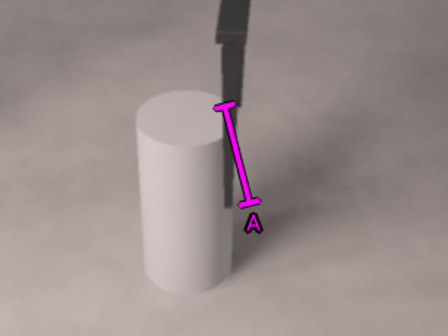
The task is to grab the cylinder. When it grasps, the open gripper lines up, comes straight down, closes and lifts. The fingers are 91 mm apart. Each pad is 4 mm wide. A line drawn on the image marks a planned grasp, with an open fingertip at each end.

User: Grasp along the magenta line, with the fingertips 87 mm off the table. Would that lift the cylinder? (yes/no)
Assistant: no
